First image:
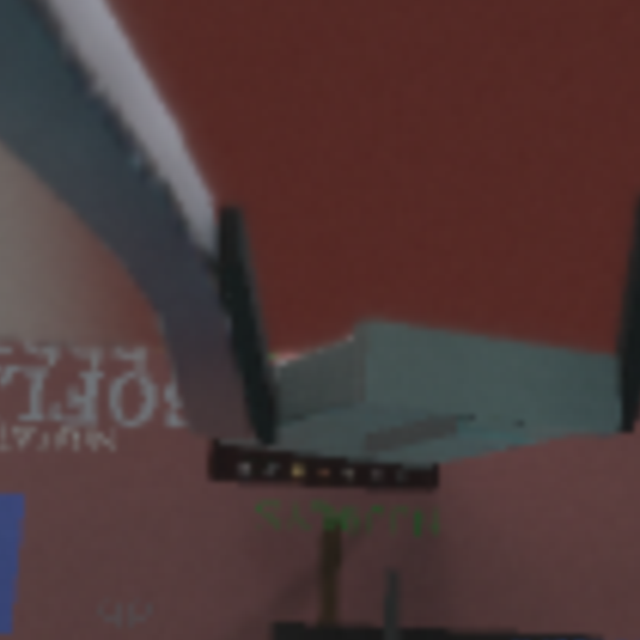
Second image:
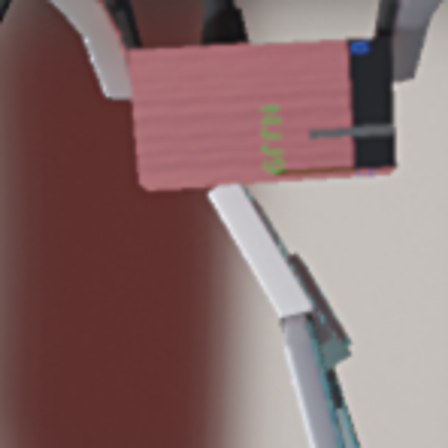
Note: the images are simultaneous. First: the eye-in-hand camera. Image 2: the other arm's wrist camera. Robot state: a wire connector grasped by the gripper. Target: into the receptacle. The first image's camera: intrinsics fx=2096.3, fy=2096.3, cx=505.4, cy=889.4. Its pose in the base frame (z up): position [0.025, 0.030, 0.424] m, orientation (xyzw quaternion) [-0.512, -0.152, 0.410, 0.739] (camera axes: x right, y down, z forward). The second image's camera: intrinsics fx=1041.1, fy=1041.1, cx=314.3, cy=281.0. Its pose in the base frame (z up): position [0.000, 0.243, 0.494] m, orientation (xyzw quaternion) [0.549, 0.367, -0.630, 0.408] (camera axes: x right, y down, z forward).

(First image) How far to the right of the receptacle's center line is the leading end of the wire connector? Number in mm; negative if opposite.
0.0
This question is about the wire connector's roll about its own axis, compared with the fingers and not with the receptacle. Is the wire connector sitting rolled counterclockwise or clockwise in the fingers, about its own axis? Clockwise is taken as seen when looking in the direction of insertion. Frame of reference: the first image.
clockwise
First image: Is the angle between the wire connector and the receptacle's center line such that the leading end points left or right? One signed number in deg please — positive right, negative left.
-25
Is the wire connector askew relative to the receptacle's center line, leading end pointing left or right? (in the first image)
left
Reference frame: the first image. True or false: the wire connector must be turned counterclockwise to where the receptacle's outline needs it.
False
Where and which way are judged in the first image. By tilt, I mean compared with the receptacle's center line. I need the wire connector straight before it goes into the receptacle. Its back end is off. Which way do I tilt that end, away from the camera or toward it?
Away from the camera.
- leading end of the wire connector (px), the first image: (324, 425)
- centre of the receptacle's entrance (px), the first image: (324, 460)
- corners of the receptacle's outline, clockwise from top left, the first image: (210, 427), (438, 439), (438, 492), (206, 481)
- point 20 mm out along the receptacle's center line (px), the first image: (327, 283)
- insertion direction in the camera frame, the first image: [-0.09, 0.41, 0.91]
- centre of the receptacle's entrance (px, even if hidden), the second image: (234, 169)
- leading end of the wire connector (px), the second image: (236, 200)
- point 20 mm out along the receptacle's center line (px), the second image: (243, 307)
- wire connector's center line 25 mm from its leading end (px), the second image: (324, 349)
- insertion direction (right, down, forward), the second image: [-0.06, -0.98, -0.18]
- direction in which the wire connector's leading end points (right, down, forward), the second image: [-0.50, -0.83, 0.25]
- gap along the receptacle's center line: 4.4 mm
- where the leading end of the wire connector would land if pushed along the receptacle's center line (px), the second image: (234, 169)
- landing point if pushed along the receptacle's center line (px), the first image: (323, 460)
